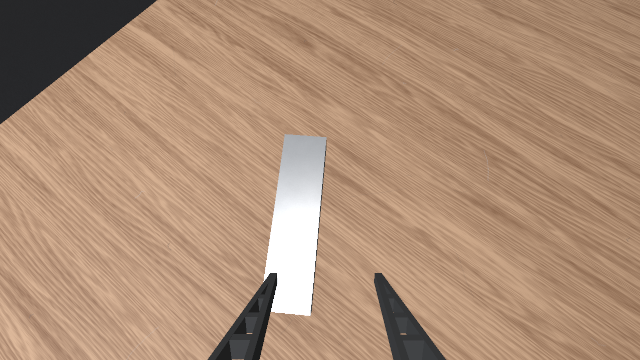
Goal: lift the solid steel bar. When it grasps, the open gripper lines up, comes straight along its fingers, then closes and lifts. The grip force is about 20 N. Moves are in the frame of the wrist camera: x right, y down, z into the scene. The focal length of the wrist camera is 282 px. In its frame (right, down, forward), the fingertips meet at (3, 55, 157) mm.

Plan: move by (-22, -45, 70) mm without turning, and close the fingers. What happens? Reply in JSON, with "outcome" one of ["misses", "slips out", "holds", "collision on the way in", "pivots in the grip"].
{"outcome": "misses"}

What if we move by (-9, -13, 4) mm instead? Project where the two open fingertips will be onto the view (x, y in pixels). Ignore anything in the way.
(263, 252) and (358, 251)

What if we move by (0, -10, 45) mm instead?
(286, 242) and (362, 242)

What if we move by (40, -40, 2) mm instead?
(349, 206) and (445, 205)

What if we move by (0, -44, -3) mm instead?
(276, 199) and (375, 199)
